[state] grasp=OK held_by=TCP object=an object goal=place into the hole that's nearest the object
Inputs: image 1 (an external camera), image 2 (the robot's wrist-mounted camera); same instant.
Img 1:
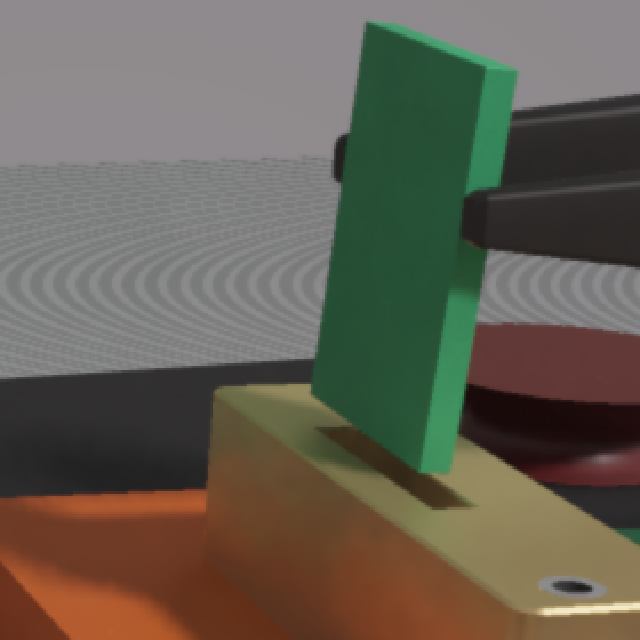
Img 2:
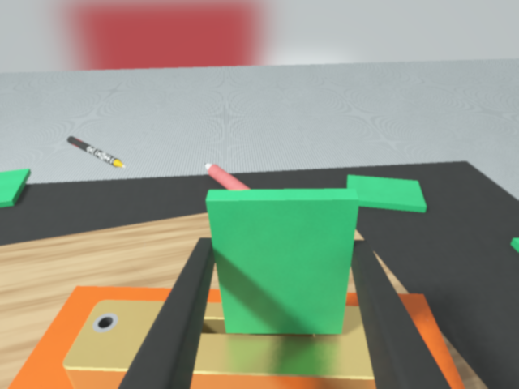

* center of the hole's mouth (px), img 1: (393, 465)
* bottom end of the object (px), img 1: (377, 432)
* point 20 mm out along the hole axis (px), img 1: (402, 367)
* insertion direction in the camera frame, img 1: [-0.05, 0.94, 0.32]
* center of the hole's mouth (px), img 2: (255, 326)
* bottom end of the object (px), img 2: (283, 327)
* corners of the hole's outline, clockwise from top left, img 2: (199, 317), (312, 320), (313, 336), (196, 332)
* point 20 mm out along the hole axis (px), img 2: (254, 297)
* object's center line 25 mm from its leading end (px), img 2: (283, 292)
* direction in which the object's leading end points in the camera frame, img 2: [0.03, 0.84, 0.55]
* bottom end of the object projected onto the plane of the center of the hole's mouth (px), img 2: (283, 331)
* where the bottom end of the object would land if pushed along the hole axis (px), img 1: (375, 446)
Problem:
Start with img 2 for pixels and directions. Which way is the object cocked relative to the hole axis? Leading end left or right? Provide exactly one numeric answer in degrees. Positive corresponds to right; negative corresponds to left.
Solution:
1
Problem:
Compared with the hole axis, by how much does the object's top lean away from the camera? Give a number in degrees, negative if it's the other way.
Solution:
-3
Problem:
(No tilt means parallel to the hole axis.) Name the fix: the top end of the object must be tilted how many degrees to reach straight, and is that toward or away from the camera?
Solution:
3 degrees away from the camera
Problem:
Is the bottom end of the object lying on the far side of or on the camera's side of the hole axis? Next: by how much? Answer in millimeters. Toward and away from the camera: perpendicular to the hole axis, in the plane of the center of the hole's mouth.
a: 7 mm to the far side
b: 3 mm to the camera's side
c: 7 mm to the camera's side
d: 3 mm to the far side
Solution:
b
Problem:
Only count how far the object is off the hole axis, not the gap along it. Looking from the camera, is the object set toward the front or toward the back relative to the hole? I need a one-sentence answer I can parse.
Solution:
It is set toward the front.
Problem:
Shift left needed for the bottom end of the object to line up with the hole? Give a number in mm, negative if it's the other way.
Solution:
14
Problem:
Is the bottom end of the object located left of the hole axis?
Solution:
no
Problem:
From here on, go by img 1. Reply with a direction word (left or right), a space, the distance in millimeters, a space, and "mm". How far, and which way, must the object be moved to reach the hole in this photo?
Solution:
right 4 mm
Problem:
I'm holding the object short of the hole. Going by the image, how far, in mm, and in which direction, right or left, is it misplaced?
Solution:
4 mm, left
